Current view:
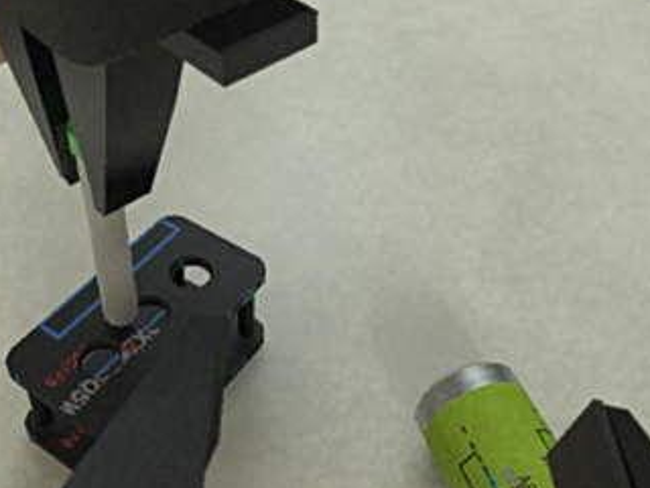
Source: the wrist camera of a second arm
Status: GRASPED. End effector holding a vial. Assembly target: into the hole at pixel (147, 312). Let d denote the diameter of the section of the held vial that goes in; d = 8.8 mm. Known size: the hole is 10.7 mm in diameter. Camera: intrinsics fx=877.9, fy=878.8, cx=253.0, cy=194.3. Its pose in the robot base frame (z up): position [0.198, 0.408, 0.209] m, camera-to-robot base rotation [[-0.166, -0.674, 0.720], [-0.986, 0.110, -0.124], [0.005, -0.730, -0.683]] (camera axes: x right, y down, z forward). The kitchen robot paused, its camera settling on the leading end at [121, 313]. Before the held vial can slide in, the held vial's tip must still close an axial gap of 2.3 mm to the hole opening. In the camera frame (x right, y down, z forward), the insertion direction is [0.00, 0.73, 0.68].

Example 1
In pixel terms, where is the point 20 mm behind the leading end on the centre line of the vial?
[113, 260]
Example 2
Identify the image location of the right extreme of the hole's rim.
[168, 309]
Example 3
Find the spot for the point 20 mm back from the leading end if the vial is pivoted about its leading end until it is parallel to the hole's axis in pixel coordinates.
[113, 260]
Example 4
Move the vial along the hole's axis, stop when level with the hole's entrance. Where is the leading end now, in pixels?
[122, 319]
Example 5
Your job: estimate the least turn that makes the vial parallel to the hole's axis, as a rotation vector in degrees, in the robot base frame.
[0, 0, 0]
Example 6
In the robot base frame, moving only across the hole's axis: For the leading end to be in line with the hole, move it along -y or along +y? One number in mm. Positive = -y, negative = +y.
6.7
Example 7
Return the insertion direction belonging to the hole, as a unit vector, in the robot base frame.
[0.00, 0.00, -1.00]
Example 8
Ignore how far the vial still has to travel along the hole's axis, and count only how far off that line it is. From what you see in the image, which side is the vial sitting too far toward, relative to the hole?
The left
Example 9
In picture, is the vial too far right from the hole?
No
